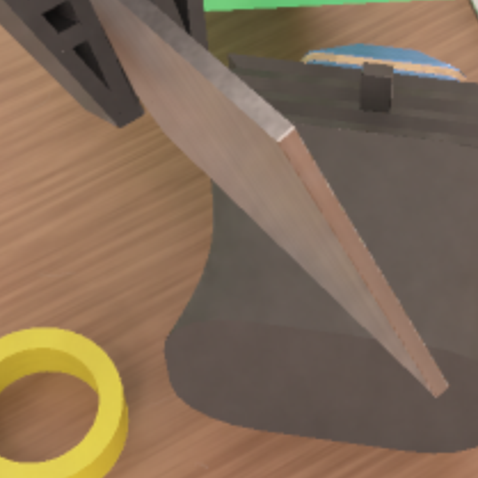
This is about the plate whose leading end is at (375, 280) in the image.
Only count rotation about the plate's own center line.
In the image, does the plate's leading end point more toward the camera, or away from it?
Toward
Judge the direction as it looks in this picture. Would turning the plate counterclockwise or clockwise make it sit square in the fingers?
Clockwise
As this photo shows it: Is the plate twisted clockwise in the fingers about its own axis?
No
